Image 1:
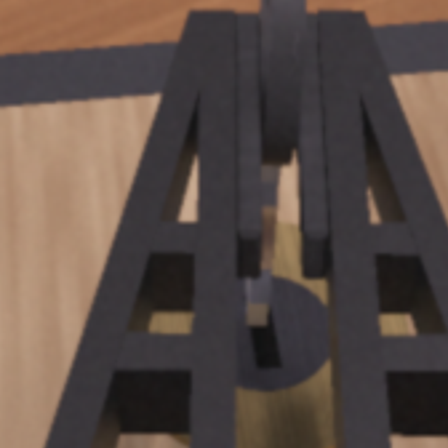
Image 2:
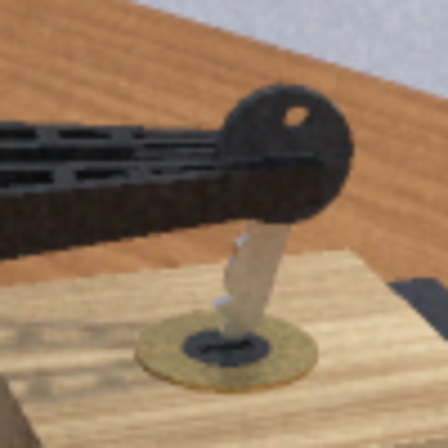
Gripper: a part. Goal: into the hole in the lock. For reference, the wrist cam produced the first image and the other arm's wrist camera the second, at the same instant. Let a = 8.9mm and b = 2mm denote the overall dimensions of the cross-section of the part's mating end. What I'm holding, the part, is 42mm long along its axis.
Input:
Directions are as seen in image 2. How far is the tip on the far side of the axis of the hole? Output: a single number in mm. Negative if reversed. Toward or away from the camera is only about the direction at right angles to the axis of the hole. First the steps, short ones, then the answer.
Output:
Image 2: tip at [228, 335], hole at [226, 347]
Image 1: tip at [255, 317], hole at [262, 331]
Let g be the gap along the axis, d the offset away from image 2's camera, and s the offset to the right in image 2
s ≈ 0.2 mm
In image 2 it looks 2.0 mm out along the axis: 0.91 g + 0.41 d = 2.0
In image 1 it looks -0.8 mm across the axis (right is positive): -0.99 d + 0.15 s = -0.8
Solving: g = 1.8 mm, d = 0.8 mm
Answer: 0.8
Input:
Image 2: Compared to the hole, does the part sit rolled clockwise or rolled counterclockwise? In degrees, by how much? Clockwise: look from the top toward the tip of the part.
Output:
clockwise, 8°
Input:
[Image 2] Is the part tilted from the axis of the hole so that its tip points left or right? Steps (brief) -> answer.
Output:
Tip at [228, 335]
30 mm back along its center line: [281, 163]
If it were straight, that would be at [233, 156]
The difference has a component of 48.5 px right
At about 6.41 px/mm, that's 48.5 / 6.41 = 7.6 mm
Its top leans asin(7.6 / 30) = 15° that way, so its tip points left
Answer: left
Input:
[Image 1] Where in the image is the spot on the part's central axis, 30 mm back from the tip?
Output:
[278, 60]
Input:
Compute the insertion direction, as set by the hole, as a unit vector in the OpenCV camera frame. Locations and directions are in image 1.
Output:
[-0.01, 0.75, 0.66]
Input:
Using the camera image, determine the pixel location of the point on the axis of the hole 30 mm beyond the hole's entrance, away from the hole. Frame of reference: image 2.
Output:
[231, 169]
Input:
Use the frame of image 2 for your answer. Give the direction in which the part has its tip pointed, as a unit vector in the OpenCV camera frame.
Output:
[-0.28, 0.80, 0.54]
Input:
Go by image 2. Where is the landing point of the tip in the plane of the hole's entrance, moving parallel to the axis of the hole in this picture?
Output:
[227, 345]
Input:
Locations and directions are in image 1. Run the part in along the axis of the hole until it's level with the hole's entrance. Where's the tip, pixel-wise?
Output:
[255, 327]
